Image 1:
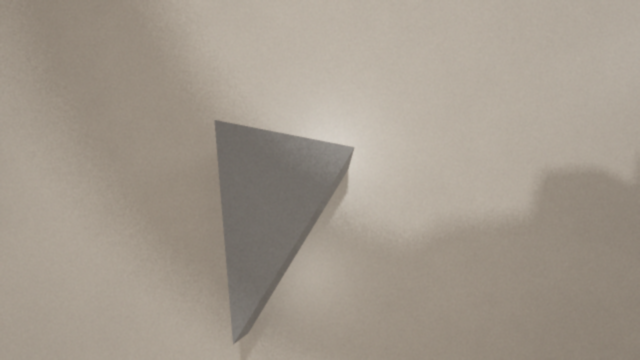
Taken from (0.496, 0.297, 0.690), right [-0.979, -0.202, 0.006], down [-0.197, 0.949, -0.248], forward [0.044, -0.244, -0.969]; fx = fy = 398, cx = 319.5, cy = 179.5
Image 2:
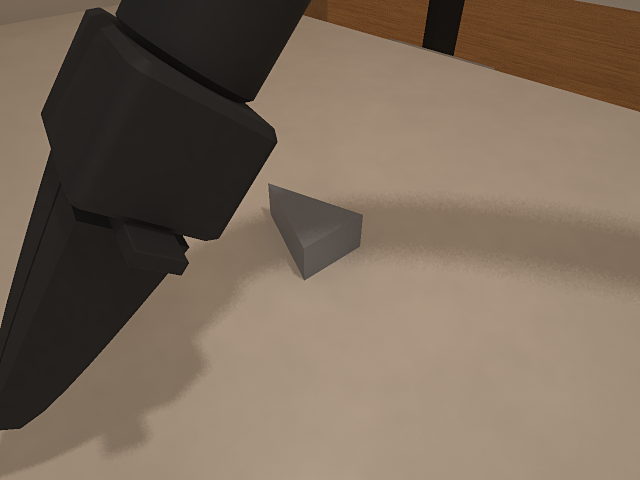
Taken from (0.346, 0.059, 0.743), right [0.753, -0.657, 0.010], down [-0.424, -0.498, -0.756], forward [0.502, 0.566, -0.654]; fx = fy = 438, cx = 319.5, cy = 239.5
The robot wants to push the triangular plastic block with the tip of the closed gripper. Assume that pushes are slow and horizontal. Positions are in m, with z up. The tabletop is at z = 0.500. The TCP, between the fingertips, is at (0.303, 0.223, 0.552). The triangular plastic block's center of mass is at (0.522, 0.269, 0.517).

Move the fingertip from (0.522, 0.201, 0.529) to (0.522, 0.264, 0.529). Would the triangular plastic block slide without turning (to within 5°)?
Yes
